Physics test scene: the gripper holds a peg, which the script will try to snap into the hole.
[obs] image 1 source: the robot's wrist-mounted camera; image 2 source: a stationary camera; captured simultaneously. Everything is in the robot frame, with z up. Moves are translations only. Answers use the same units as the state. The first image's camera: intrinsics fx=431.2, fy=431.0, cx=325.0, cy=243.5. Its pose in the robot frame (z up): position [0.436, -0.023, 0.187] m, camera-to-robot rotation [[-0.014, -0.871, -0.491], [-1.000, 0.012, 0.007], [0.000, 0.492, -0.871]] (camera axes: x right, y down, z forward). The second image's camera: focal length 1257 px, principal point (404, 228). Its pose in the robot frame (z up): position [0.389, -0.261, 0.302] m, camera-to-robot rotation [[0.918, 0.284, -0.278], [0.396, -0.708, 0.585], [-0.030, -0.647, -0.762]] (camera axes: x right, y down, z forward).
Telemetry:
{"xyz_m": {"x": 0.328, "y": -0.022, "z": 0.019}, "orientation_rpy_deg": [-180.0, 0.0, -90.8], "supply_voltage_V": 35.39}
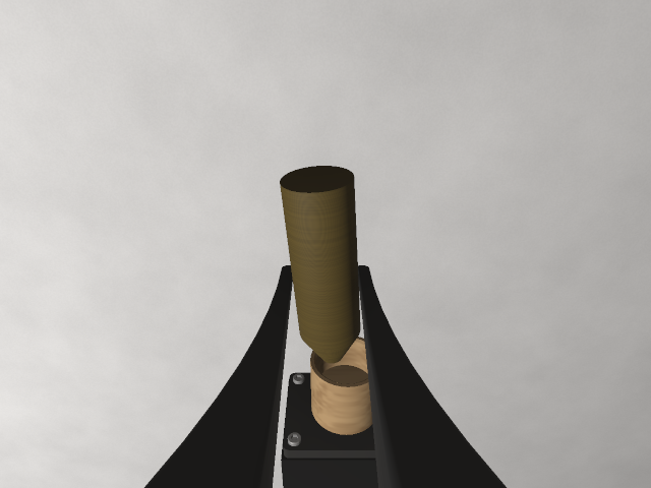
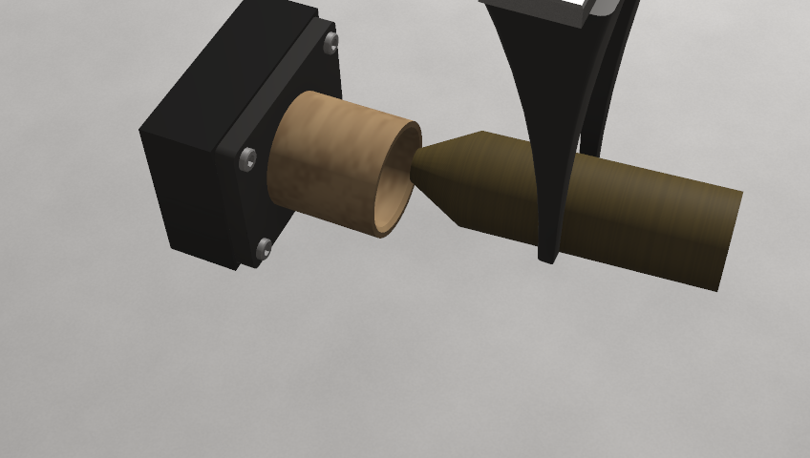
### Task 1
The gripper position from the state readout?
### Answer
{"x": 0.328, "y": -0.022, "z": 0.019}
